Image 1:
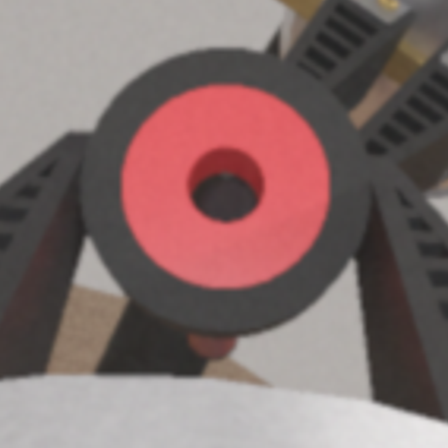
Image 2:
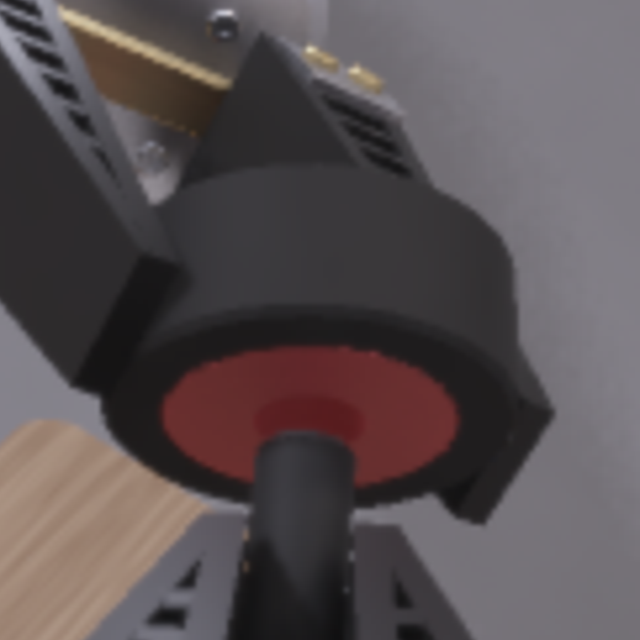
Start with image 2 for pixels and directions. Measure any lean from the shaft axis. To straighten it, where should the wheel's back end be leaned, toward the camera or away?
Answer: It should be leaned toward the camera.

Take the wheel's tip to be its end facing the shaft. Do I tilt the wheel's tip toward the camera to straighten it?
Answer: No.

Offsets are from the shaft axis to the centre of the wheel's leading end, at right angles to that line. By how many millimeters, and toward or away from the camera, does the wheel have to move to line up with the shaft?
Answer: 2 mm toward the camera.

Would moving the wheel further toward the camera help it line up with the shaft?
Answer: Yes

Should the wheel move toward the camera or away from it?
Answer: toward

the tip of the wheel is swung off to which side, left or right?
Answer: right

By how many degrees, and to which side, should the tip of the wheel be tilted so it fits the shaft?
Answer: 2.9° to the left

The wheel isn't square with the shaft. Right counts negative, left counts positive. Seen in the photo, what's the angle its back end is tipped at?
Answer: 2.9°
